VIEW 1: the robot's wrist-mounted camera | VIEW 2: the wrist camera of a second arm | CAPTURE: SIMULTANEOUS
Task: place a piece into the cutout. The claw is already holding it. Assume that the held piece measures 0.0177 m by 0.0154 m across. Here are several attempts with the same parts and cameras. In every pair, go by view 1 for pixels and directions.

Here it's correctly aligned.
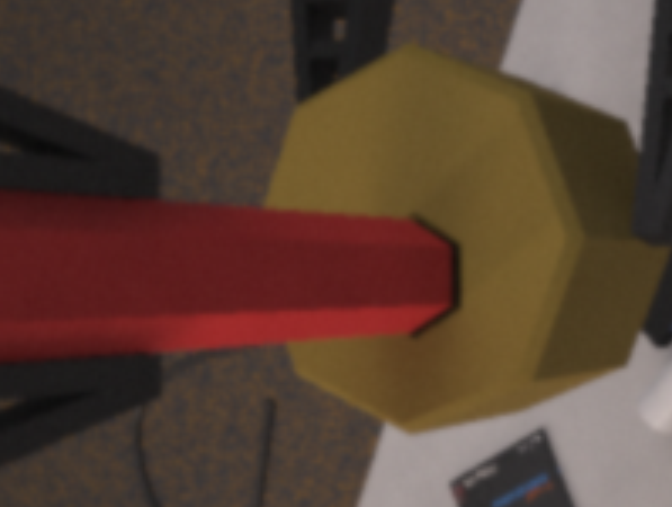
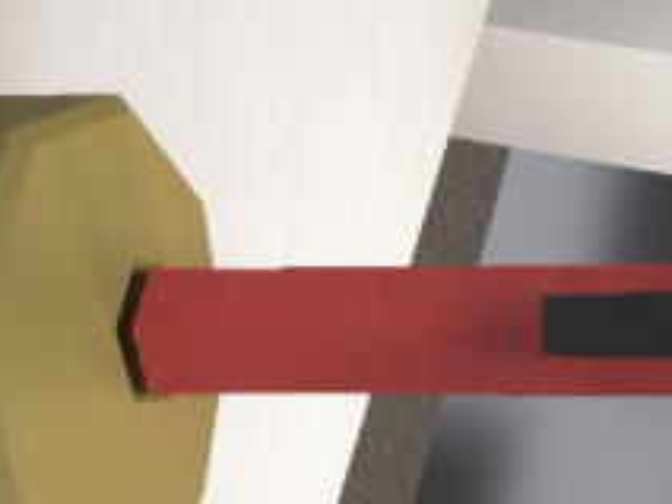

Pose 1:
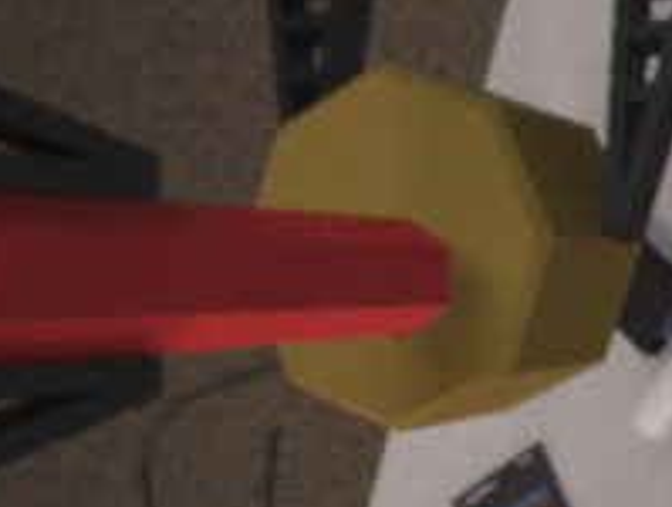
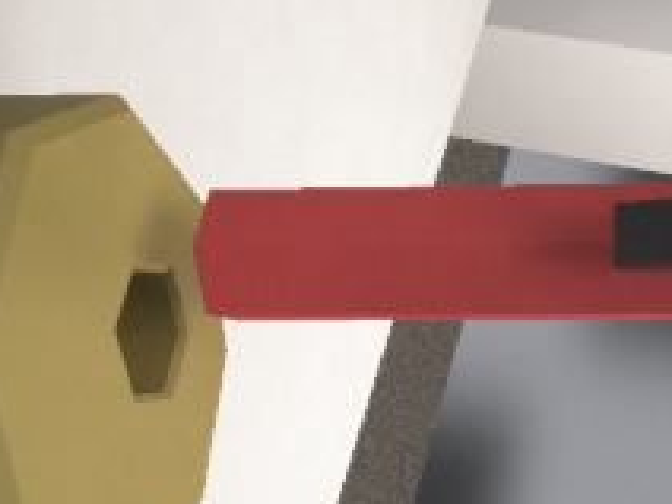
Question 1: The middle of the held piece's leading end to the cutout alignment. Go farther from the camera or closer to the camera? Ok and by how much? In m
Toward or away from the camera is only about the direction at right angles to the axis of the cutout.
0.009 m farther
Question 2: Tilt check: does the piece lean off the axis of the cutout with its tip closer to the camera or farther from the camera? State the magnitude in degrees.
0°
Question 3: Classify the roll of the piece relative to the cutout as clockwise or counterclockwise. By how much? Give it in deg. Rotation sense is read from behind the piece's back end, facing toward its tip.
3° clockwise
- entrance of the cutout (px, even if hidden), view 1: (396,280)
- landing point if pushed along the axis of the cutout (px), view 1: (444,275)

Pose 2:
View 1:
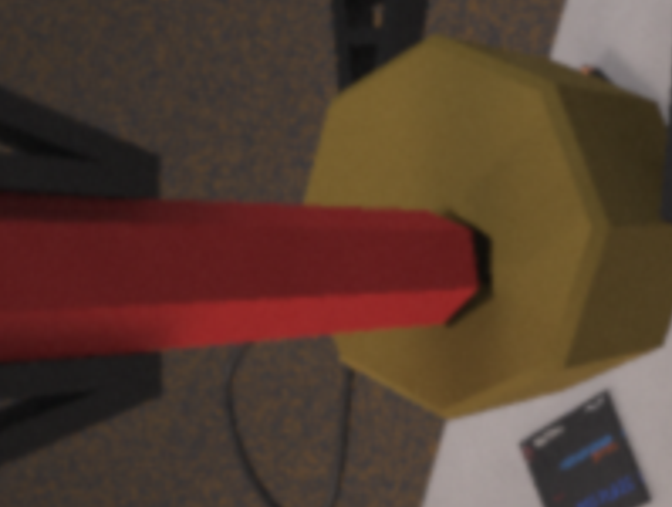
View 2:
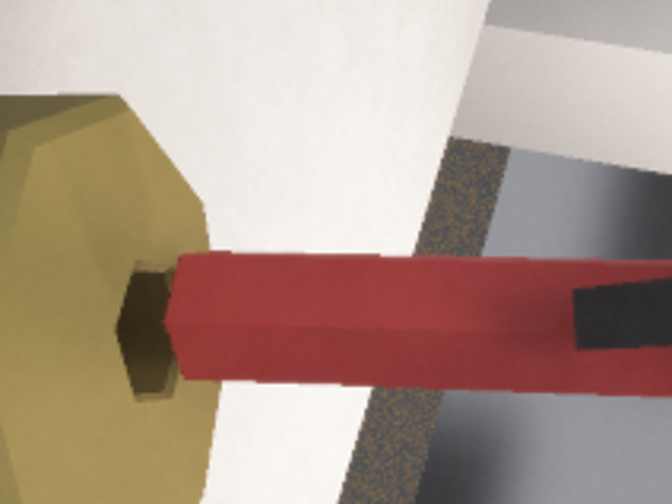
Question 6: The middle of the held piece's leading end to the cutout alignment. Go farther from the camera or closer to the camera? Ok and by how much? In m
0.002 m farther
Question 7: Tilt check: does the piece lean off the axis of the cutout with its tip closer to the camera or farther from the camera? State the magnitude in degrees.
2° closer
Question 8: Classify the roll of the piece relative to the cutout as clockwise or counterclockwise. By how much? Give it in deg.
8° counterclockwise
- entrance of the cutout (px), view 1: (447,265)
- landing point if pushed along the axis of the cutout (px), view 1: (459,265)
